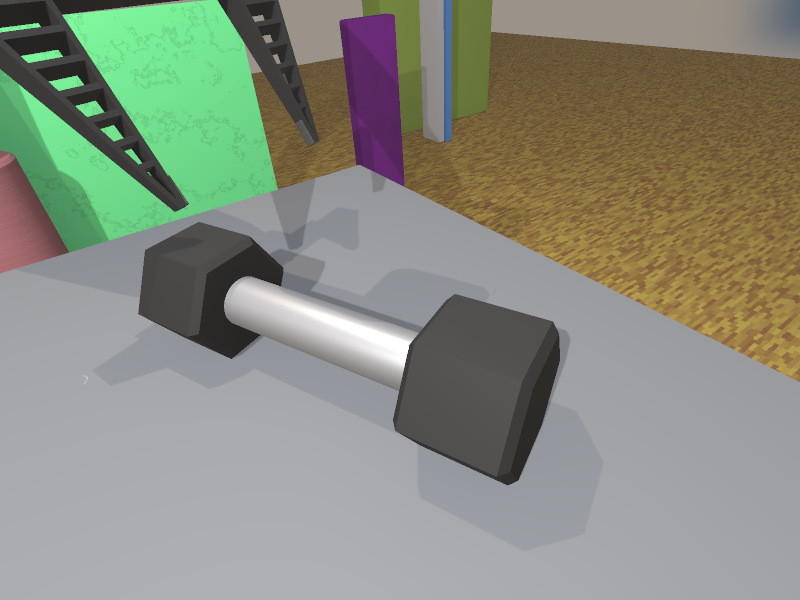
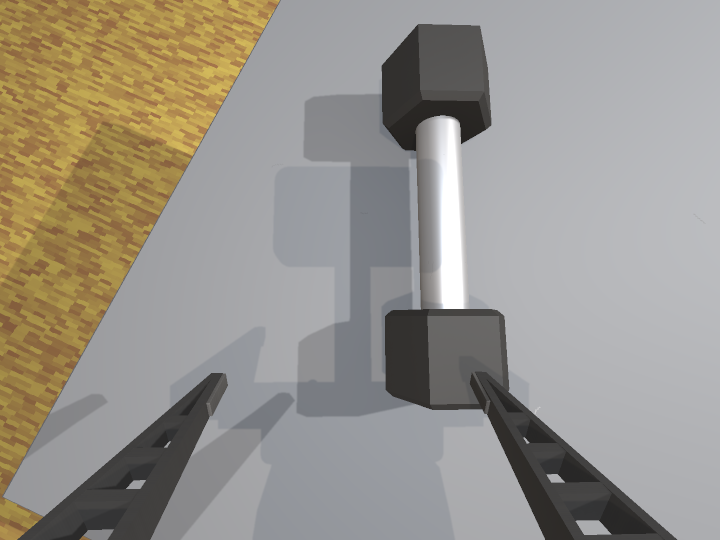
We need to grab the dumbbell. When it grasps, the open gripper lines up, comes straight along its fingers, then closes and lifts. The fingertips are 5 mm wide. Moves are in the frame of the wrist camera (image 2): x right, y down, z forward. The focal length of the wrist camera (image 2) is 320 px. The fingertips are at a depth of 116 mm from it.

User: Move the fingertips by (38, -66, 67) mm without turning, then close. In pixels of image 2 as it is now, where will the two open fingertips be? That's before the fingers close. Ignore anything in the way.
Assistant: (344, 222) and (497, 224)

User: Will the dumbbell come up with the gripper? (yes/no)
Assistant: yes
